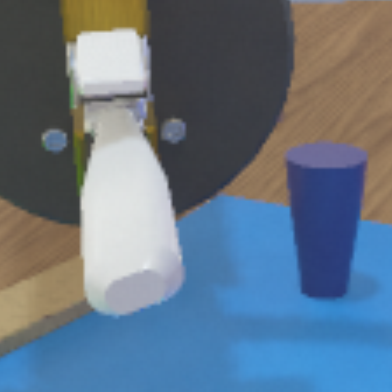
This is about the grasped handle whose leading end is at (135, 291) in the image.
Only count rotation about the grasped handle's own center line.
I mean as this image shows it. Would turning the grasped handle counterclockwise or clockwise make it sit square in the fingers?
clockwise

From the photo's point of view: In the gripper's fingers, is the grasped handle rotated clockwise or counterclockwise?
counterclockwise

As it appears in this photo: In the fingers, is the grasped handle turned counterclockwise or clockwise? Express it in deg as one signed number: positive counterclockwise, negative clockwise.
+16
